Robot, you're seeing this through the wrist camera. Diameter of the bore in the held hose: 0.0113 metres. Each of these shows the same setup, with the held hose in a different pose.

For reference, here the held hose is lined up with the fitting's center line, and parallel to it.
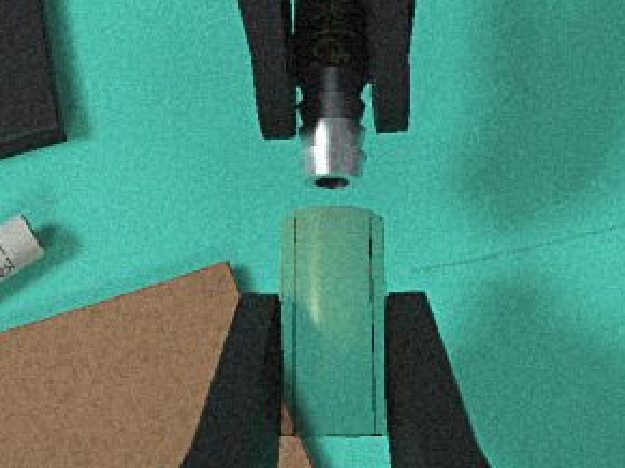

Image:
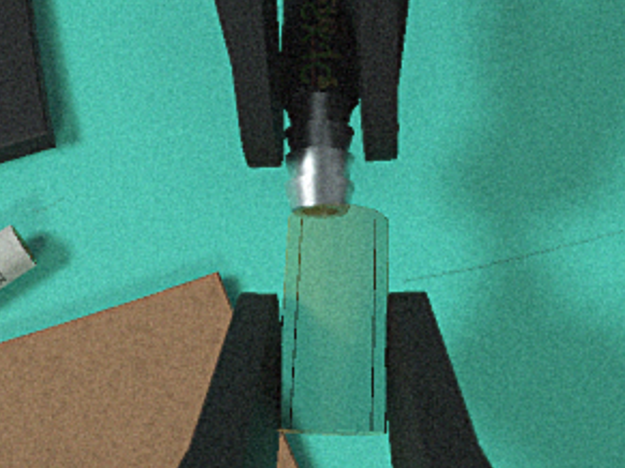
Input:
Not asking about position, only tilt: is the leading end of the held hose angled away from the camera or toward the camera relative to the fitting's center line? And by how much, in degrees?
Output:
Away, 7 degrees

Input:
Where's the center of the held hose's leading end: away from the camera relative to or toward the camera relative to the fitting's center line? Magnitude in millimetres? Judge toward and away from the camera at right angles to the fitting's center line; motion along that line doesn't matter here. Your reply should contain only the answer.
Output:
Away, 1.2 mm
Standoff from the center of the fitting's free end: 1.1 mm

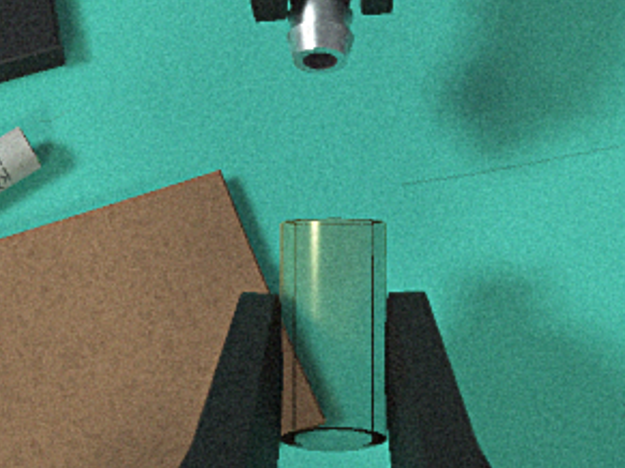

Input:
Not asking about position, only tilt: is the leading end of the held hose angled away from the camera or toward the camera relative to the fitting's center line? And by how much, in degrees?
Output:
Toward, 12 degrees

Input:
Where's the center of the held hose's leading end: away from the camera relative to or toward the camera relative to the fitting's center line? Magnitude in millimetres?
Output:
Away, 1.3 mm
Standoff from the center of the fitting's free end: 25.7 mm
